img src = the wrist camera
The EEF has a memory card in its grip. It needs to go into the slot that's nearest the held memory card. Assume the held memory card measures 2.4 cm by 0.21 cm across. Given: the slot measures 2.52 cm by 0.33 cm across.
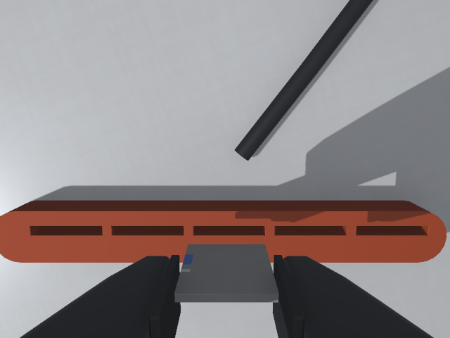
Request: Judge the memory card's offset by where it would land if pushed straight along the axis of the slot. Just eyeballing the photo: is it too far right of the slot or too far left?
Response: It's too far left.
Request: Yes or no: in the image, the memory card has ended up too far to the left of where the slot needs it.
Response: Yes
